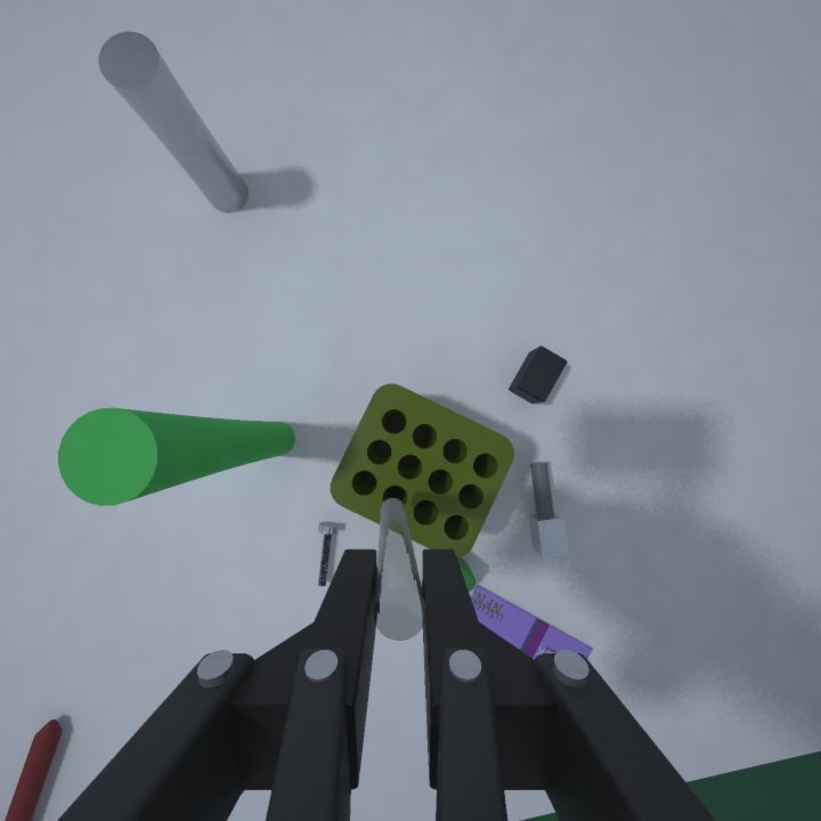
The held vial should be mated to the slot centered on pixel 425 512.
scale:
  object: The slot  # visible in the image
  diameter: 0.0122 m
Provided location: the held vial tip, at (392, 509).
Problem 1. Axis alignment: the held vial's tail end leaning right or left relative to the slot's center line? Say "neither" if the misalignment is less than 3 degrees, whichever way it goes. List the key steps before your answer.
Tip at (392, 509)
50 mm back along its center line: (395, 550)
If it were straight, that would be at (388, 549)
The difference has a component of 7.4 px right
At about 3.49 px/mm, that's 7.4 / 3.49 = 2.1 mm
Its tail end leans asin(2.1 / 50) = 2° that way, so its tip points left
=> neither

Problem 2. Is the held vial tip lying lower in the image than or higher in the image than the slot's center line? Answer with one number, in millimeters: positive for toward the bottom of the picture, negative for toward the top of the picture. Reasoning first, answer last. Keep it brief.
Tip at (392, 509), slot at (425, 512)
Gap along the axis ≈ 22.6 mm
Pushed straight in, it lands at (393, 498)
Its miss has a component of 14.1 px toward the top of the picture
Scale that way ≈ 2.07 px/mm
Offset = 14.1 / 2.07 = 6.8 mm
=> -6.8

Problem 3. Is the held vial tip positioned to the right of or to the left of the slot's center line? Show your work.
Tip at (392, 509), slot at (425, 512)
Gap along the axis ≈ 22.6 mm
Pushed straight in, it lands at (393, 498)
Its miss has a component of 31.9 px left
Scale that way ≈ 2.05 px/mm
Offset = 31.9 / 2.05 = 15.6 mm
=> left

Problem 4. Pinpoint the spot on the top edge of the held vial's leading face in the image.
(392, 498)

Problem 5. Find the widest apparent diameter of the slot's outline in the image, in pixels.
25 px

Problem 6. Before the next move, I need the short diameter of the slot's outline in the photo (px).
25 px

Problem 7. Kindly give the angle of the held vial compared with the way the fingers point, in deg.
17 degrees

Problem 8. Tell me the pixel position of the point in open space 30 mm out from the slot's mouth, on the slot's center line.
(430, 530)

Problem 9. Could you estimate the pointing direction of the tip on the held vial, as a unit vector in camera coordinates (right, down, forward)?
[-0.06, 0.04, 1.00]

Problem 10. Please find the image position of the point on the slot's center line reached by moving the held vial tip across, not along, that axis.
(429, 525)
